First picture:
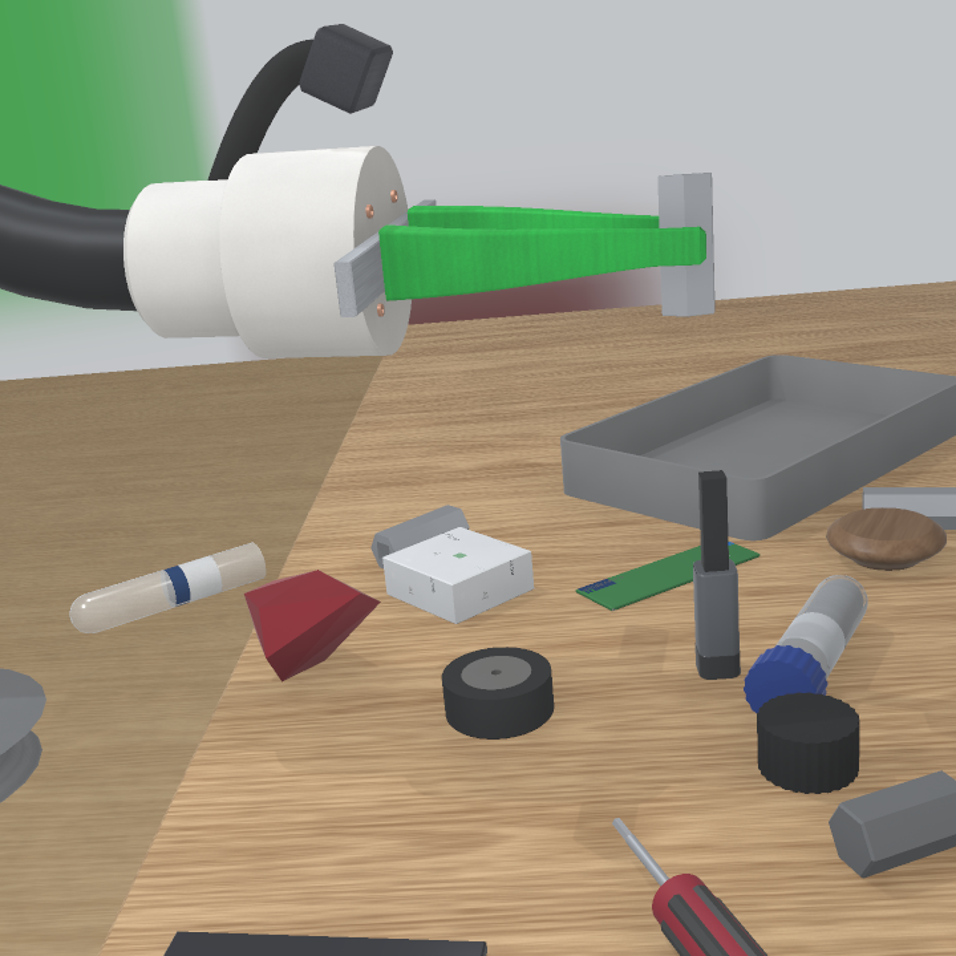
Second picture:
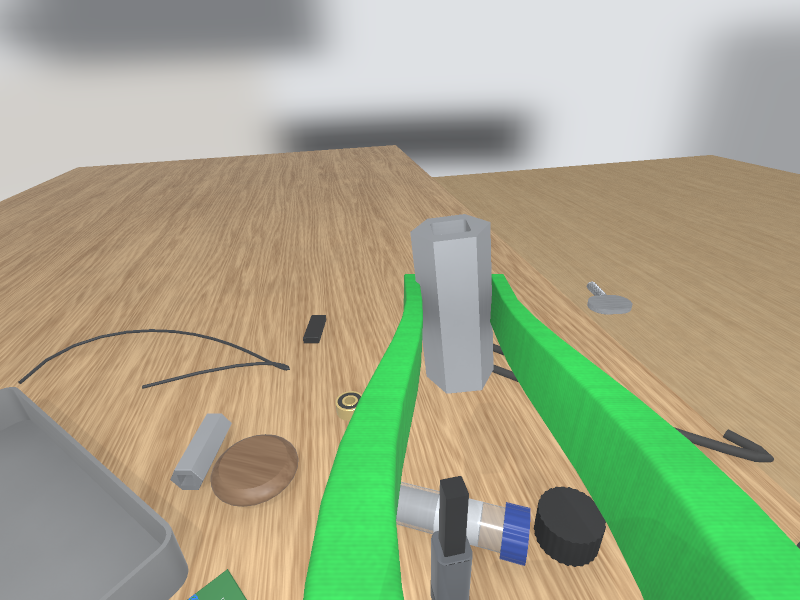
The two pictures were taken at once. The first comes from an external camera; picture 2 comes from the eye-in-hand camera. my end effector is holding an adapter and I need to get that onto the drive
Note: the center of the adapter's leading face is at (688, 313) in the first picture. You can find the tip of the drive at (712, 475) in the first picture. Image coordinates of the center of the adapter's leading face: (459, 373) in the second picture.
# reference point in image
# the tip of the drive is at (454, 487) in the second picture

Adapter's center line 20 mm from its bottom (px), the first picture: (687, 257)
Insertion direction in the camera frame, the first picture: [0.09, 0.94, 0.32]
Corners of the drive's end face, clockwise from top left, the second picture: (439, 479), (461, 475), (469, 495), (446, 499)
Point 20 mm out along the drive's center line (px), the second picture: (455, 451)
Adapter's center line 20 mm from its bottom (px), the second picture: (456, 320)
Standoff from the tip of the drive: 62.7 mm
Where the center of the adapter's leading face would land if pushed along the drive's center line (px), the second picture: (454, 502)
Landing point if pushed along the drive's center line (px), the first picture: (694, 474)

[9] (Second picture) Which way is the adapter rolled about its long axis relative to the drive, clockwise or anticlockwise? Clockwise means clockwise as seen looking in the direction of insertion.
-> Clockwise

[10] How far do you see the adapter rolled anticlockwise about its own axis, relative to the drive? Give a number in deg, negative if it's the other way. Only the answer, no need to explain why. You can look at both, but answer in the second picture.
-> -11

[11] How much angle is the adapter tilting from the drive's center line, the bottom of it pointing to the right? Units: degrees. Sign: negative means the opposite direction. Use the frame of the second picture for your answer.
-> +5

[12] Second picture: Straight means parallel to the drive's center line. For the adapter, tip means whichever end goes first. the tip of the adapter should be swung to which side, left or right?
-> left

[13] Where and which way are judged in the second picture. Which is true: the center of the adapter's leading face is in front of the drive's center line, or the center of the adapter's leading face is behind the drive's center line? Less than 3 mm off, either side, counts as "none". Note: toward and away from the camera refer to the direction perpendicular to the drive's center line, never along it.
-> In front

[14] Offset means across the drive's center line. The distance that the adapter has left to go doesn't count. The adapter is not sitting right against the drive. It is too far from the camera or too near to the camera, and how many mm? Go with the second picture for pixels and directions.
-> Too near to the camera, by 6.8 mm.

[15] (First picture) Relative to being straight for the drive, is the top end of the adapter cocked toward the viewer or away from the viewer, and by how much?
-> Away from the viewer, 5°

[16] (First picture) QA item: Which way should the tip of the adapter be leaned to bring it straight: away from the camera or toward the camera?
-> The tip should be leaned 5° away from the camera.
